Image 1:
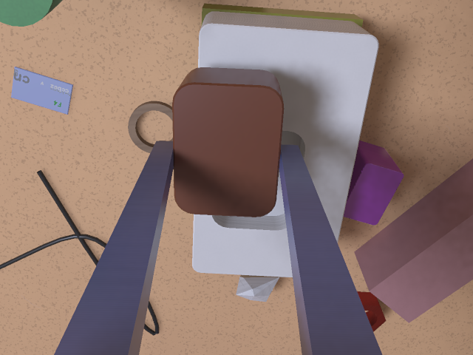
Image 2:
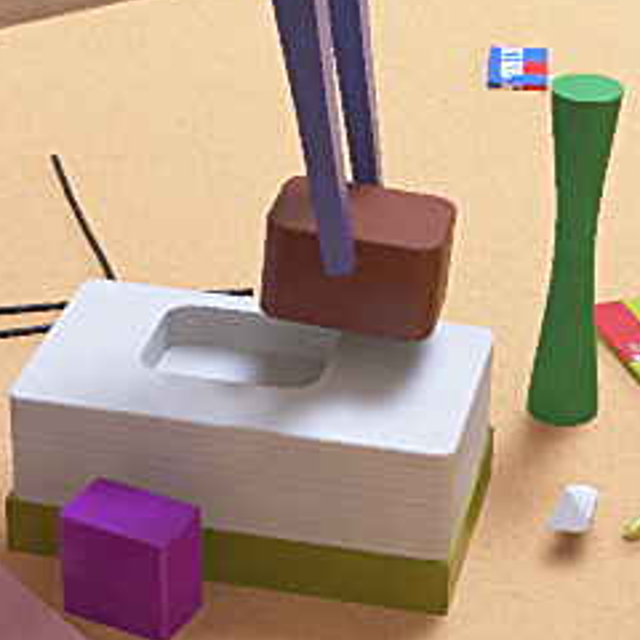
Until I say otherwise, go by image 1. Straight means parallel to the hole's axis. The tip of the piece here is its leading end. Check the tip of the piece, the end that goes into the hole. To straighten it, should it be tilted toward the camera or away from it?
Toward the camera
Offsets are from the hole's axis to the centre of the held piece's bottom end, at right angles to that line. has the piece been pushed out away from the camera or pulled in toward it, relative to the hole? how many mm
pulled in toward the camera, 31.9 mm
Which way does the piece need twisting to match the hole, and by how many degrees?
Clockwise, 1.8°
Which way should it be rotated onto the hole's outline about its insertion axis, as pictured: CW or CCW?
CW
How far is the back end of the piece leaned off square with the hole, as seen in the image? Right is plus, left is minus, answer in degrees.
-2.1°
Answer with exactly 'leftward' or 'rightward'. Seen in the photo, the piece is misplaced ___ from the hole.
leftward
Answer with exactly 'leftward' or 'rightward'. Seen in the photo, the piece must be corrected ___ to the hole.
rightward
